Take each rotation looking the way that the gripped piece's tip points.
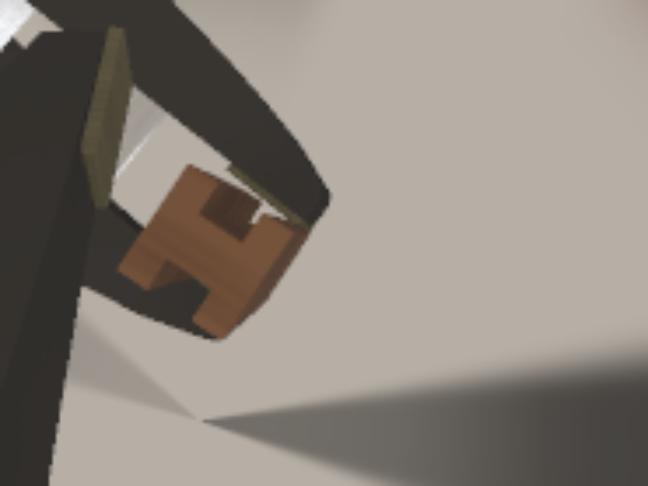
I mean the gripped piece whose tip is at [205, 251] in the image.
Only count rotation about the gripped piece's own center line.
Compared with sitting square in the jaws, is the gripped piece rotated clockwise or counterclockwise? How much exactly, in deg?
Clockwise, 5°
